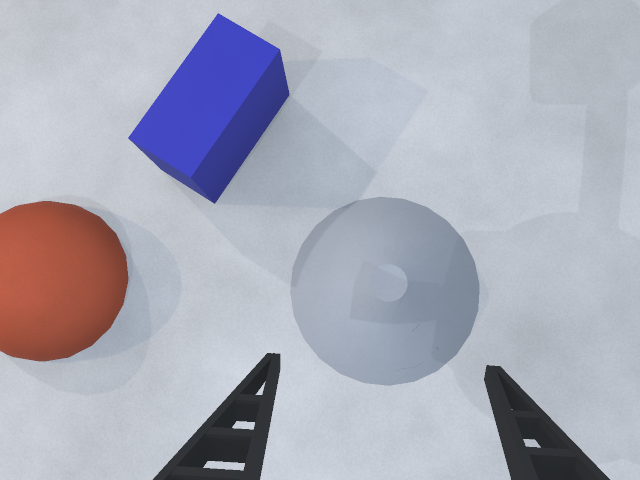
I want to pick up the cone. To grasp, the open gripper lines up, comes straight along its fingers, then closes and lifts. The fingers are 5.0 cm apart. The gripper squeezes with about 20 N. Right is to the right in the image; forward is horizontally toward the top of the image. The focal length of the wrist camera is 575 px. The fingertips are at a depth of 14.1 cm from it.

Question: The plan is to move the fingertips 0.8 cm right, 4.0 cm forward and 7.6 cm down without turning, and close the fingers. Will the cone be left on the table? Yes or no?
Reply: Yes

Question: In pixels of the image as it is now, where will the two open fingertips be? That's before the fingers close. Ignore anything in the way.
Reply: (322, 248) and (452, 254)

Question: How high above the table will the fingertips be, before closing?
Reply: 1.2 cm
